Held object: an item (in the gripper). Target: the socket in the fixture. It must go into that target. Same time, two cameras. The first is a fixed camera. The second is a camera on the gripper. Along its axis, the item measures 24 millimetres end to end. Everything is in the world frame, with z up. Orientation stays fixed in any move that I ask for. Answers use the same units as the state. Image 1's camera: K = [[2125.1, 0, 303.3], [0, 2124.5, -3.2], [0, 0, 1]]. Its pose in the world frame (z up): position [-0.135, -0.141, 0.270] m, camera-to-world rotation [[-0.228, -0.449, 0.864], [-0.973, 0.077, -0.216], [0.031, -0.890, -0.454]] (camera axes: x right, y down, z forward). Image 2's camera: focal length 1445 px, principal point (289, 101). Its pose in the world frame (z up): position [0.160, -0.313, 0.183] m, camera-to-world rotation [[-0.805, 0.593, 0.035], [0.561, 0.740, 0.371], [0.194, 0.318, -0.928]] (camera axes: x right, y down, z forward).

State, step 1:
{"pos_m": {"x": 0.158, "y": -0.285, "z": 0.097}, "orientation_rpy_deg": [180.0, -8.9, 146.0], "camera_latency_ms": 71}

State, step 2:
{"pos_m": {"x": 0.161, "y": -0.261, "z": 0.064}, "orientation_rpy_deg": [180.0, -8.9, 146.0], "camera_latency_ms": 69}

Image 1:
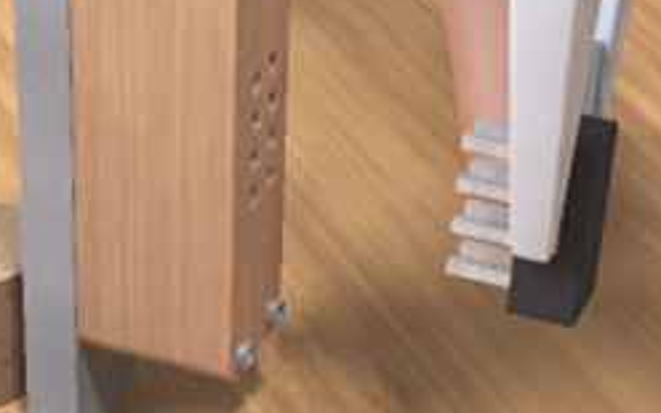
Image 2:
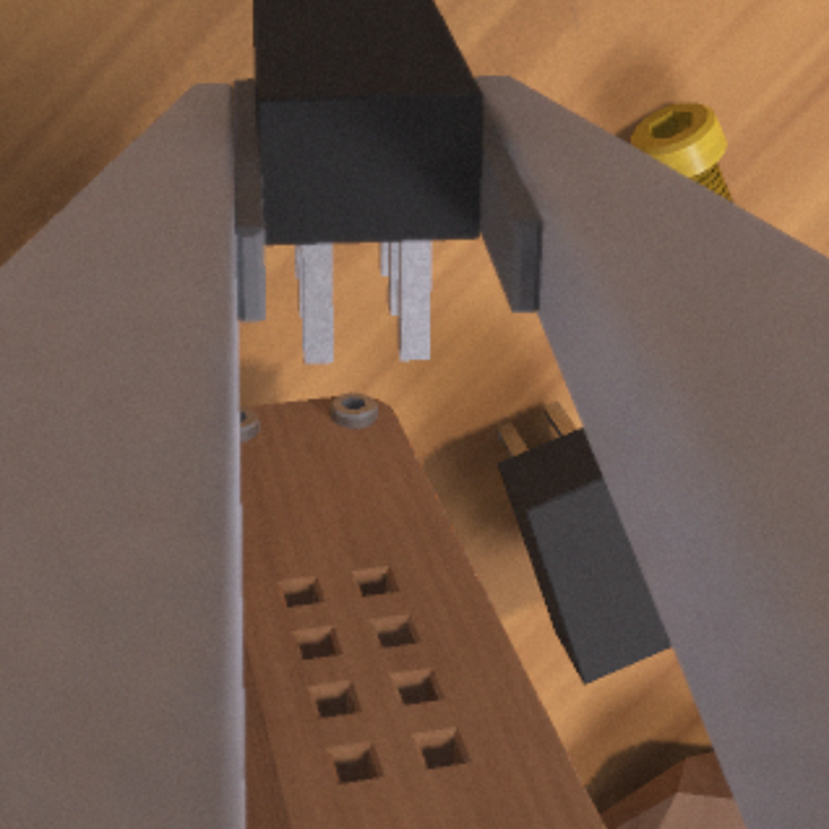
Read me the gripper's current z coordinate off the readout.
0.064

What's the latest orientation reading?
[180.0, -8.9, 146.0]

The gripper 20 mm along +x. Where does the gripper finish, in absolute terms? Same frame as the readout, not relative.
{"x": 0.181, "y": -0.261, "z": 0.064}

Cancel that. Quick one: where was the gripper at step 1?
{"x": 0.158, "y": -0.285, "z": 0.097}

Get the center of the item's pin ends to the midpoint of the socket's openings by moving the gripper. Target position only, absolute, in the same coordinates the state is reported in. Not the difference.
{"x": 0.182, "y": -0.229, "z": 0.069}
